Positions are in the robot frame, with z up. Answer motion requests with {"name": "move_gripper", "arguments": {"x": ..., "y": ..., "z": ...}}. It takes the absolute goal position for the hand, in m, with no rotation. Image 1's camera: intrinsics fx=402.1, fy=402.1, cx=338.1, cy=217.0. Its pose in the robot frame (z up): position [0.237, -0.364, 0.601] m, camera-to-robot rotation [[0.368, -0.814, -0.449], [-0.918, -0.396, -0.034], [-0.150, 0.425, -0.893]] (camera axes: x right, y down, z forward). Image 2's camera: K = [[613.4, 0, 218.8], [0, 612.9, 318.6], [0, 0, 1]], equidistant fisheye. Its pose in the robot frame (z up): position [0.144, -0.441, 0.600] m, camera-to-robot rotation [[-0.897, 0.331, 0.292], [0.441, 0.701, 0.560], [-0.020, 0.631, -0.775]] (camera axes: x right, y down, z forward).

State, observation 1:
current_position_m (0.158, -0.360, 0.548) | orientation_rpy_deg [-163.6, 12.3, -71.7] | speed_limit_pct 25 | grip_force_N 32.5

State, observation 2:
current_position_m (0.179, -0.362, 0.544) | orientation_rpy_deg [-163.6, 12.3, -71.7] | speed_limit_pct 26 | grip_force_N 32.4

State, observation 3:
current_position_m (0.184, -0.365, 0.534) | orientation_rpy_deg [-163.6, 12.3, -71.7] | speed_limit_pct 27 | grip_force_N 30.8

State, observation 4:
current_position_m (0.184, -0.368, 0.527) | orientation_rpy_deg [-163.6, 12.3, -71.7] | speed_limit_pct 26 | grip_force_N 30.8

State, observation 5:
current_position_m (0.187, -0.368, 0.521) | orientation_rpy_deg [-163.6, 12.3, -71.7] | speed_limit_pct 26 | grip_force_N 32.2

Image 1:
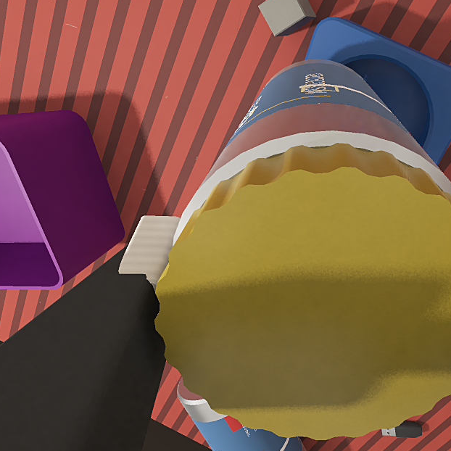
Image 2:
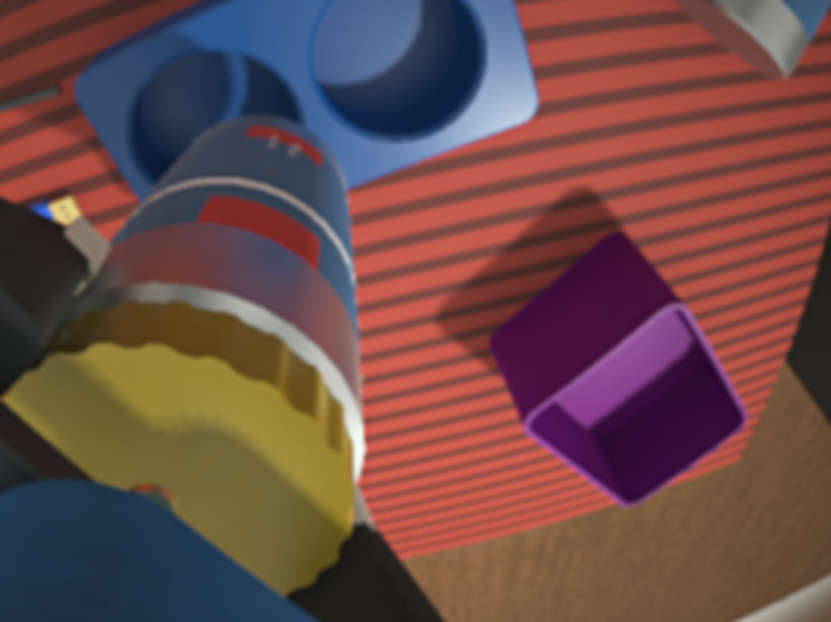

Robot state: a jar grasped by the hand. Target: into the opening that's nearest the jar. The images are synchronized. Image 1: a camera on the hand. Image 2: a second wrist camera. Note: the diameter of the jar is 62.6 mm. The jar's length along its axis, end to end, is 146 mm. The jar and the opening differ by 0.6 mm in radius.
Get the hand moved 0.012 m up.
{"name": "move_gripper", "arguments": {"x": 0.187, "y": -0.368, "z": 0.533}}
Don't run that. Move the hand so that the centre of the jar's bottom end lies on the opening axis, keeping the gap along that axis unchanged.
{"name": "move_gripper", "arguments": {"x": 0.194, "y": -0.391, "z": 0.521}}
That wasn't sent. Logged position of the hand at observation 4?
(0.184, -0.368, 0.527)
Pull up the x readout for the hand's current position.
0.187 m
